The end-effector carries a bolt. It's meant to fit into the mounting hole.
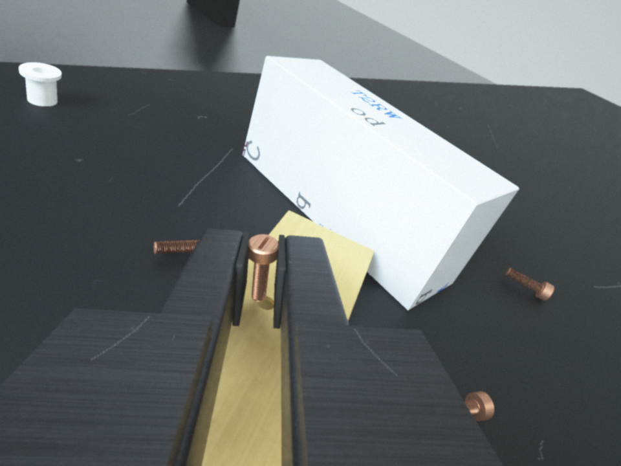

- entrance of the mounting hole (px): (266, 302)
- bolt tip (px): (258, 296)
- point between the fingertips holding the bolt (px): (262, 258)
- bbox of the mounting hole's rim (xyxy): [257, 296, 275, 309]
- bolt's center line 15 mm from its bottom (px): (261, 263)
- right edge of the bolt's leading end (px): (265, 298)
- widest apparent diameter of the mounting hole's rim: 18 px
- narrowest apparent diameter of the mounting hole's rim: 13 px
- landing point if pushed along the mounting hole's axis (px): (257, 300)

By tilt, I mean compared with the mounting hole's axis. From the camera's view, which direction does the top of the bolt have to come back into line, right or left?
Right

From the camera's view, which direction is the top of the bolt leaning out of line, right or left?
Left

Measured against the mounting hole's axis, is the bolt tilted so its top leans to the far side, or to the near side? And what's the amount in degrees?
1 degree to the near side
